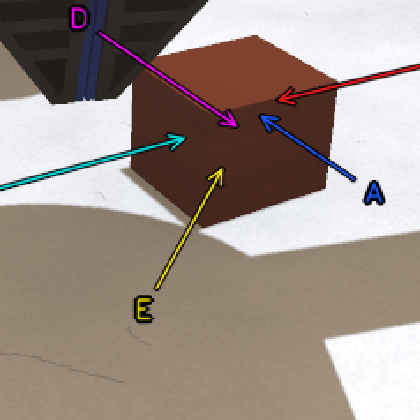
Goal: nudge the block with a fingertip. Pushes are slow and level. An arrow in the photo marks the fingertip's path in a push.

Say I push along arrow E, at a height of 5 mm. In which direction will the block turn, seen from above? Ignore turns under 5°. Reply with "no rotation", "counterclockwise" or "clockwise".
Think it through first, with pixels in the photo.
The push goes from (156, 288) to (221, 169).
In the photo, it goes mostly up.
The center of mass is at (230, 126). Projected to the push's height, it's at (229, 152).
The push's line passes through the center of mass.
Pushing up, through the center of mass, slides it with almost no turn.
Answer: no rotation
